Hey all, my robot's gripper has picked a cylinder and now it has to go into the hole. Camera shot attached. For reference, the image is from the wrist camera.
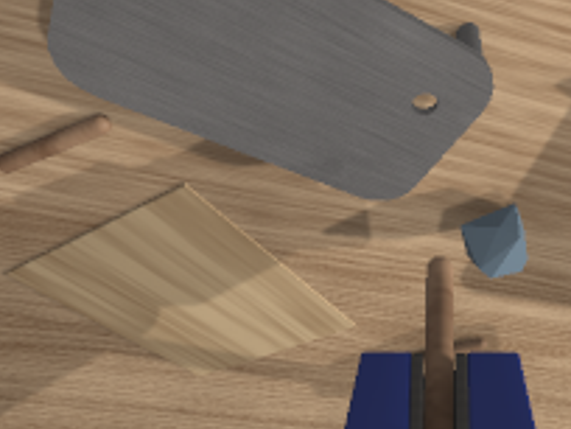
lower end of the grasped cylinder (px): (439, 259)
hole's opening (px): (425, 104)
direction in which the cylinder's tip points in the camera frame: [0.04, -0.88, 0.48]
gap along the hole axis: 39.5 mm
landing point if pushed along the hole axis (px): (426, 104)
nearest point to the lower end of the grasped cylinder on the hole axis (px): (437, 259)
